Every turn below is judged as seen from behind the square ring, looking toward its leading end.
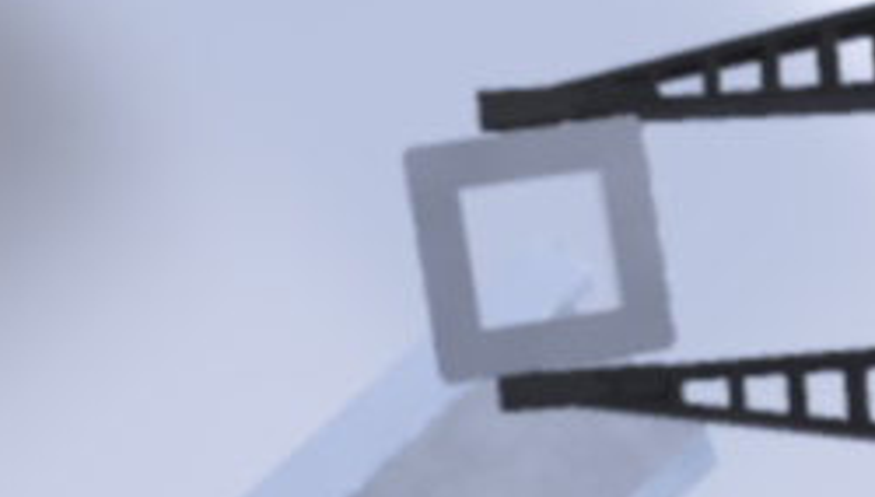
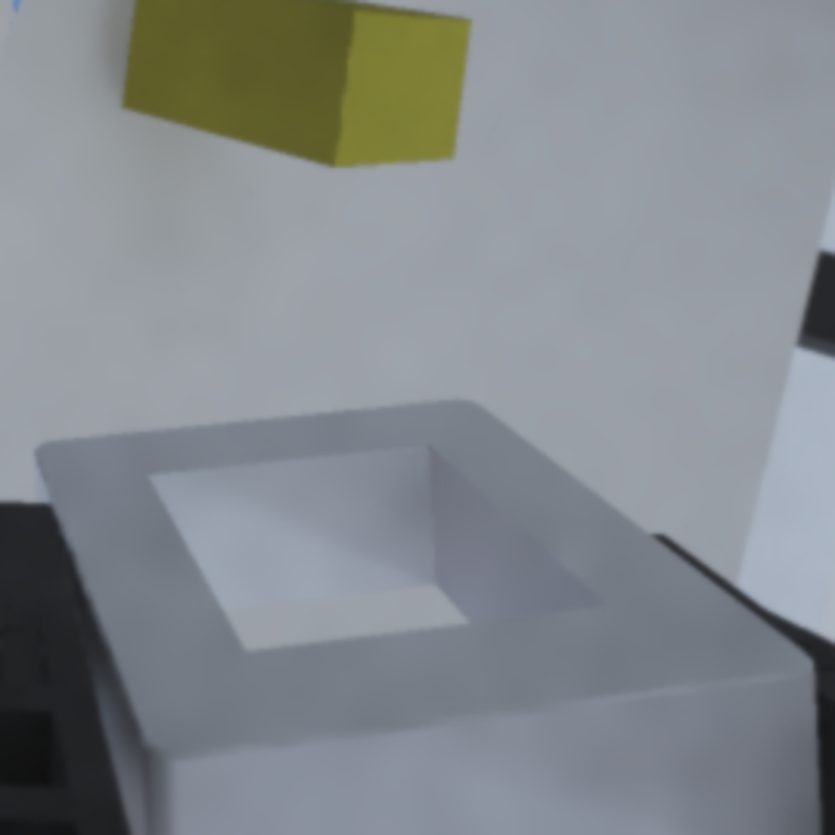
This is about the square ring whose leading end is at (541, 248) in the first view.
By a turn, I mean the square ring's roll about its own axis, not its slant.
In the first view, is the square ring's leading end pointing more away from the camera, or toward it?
toward
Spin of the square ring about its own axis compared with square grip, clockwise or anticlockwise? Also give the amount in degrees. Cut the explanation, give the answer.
clockwise, 6 deg
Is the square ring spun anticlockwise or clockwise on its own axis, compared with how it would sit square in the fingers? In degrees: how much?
clockwise, 6 deg
